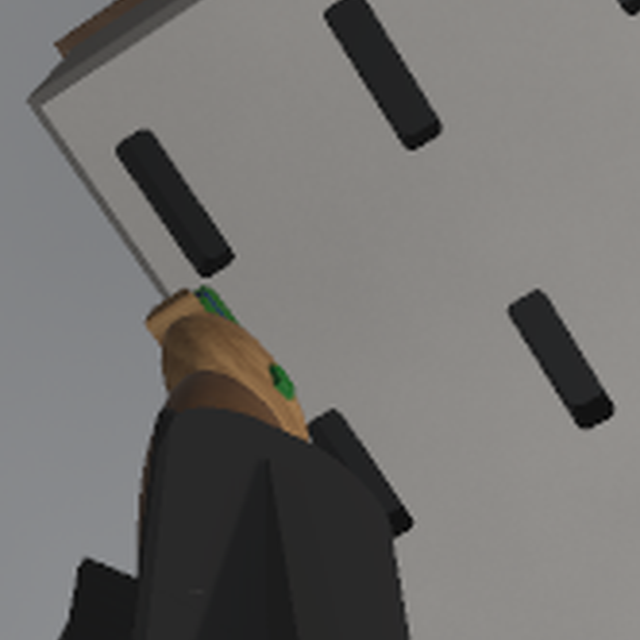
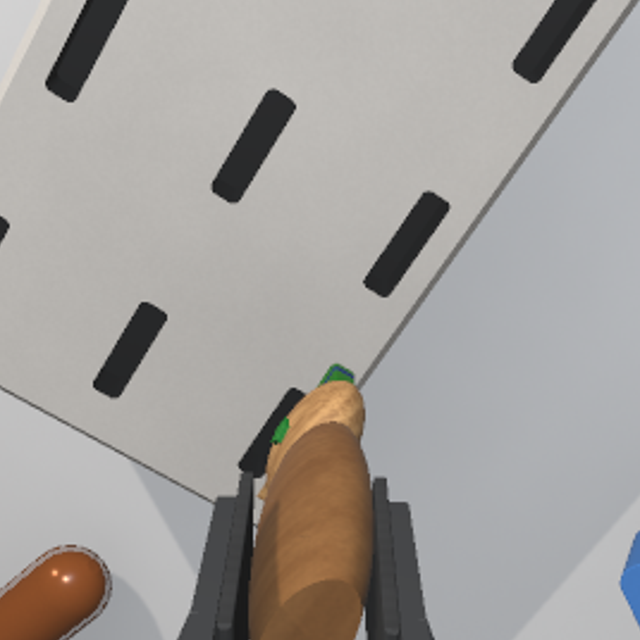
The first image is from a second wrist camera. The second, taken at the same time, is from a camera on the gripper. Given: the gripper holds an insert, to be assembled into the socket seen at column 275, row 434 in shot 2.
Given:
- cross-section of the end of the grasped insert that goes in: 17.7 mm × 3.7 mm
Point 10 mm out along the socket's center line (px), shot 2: (271, 460)
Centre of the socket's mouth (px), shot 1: (175, 204)
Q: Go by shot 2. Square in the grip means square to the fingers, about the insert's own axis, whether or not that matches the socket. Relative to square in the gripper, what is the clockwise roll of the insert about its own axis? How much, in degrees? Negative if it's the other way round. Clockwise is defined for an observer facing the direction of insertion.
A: 29
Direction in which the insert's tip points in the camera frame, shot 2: [-0.03, -0.43, 0.90]
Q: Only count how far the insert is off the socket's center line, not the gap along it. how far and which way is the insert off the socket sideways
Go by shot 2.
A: 6 mm right
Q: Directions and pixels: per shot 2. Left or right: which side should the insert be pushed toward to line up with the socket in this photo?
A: left
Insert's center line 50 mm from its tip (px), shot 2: (311, 549)
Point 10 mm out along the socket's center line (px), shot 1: (166, 226)
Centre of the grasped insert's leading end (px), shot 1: (237, 342)
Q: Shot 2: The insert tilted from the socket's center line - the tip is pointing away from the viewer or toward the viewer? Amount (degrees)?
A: Away, 4 degrees
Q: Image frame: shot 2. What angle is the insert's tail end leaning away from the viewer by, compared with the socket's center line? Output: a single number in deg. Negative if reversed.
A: -4
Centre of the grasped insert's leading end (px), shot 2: (316, 403)
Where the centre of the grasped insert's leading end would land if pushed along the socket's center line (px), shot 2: (319, 369)
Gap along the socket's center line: 14 mm
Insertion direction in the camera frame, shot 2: [0.00, -0.50, 0.87]
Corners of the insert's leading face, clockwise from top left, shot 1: (191, 301), (212, 287), (282, 382), (261, 395)
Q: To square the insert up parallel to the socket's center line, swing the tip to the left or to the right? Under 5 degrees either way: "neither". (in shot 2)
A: neither
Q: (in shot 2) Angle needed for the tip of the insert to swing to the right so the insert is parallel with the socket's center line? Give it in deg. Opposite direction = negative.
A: 1
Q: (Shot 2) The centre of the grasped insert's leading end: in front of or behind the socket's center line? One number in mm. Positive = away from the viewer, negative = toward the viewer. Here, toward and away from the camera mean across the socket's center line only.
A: -13
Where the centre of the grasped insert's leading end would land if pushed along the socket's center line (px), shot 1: (245, 305)
